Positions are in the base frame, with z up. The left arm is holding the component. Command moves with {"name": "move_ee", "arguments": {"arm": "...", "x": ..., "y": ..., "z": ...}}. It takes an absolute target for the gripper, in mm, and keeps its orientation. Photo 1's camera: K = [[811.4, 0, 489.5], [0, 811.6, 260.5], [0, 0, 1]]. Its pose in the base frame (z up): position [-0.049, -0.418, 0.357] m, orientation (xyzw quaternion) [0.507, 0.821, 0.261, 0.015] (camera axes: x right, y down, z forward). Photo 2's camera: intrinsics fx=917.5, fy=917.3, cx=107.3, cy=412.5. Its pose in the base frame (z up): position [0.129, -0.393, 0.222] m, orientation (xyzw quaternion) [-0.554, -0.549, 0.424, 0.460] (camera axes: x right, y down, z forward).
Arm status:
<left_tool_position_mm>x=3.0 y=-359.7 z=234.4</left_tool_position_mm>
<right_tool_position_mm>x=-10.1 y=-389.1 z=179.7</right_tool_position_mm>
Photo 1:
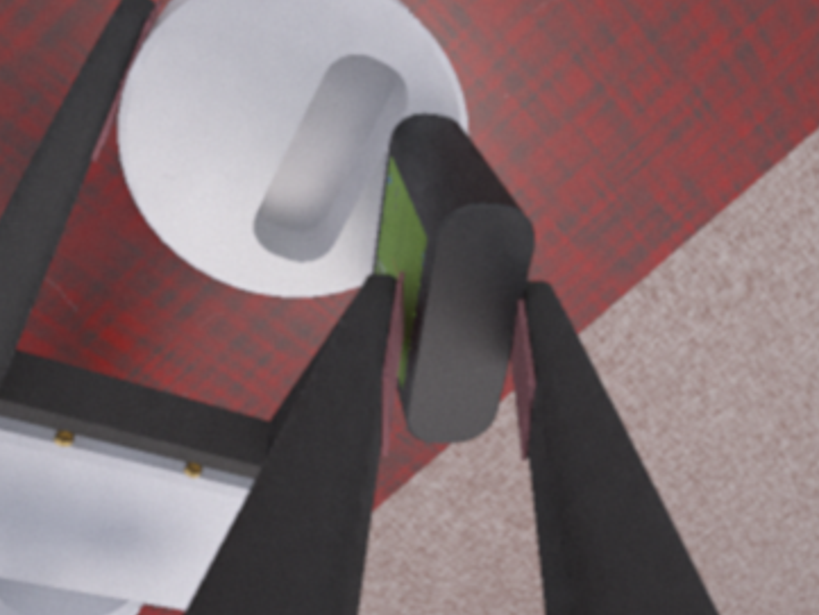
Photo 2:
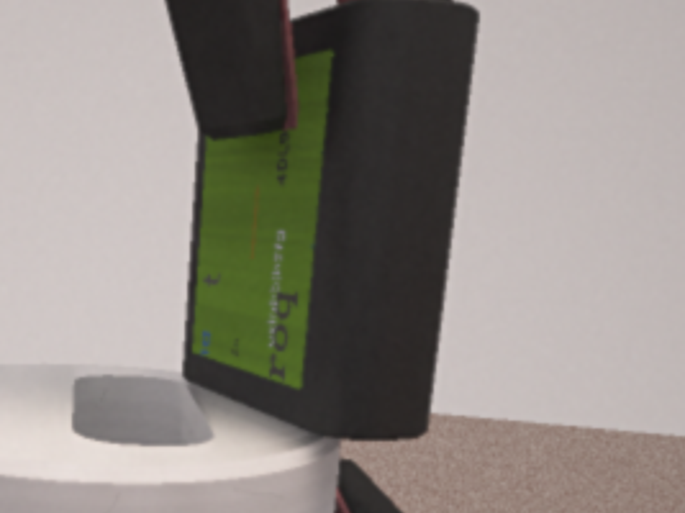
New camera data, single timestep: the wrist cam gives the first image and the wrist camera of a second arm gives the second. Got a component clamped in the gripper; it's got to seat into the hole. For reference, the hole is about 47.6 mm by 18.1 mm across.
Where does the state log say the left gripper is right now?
x=3.0 y=-359.7 z=234.4
